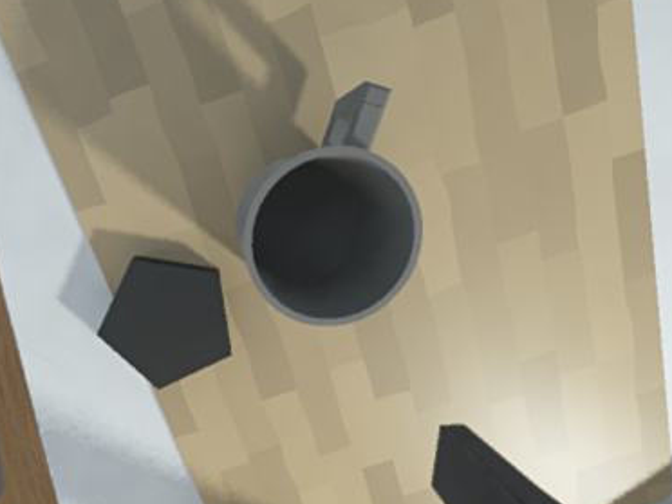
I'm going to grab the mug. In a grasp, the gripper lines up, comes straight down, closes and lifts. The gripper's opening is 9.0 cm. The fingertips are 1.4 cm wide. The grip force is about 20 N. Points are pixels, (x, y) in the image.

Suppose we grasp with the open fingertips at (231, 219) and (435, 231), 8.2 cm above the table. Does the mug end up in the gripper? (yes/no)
yes
